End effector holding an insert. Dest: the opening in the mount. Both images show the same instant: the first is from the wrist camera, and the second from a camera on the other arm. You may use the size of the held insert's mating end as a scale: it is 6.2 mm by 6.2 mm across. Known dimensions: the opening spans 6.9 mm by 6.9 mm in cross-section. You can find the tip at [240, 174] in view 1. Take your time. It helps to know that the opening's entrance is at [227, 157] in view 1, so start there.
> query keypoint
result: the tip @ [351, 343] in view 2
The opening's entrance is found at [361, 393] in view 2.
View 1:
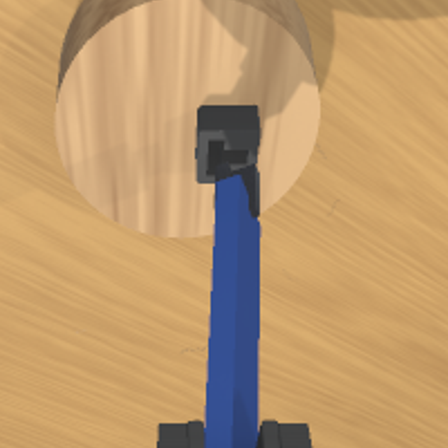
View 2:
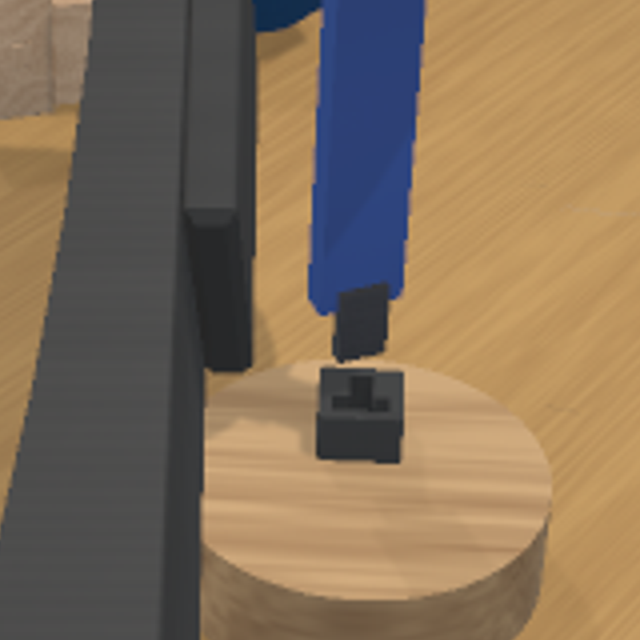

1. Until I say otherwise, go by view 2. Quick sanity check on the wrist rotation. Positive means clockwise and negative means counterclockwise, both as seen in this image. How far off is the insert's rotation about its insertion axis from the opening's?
-24°
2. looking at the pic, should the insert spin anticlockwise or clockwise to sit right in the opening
clockwise
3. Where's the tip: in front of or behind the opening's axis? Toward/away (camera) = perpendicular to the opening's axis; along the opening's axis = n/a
behind
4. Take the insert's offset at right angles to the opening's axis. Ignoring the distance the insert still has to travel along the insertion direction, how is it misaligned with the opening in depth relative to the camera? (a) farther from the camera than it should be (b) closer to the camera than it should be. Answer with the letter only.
a
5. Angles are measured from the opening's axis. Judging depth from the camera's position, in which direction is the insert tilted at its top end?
Toward the camera's position
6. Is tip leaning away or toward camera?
away
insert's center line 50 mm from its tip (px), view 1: [232, 423]
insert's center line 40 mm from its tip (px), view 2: [370, 63]
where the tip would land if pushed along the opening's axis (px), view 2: [349, 384]
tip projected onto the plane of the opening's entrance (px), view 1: [238, 149]
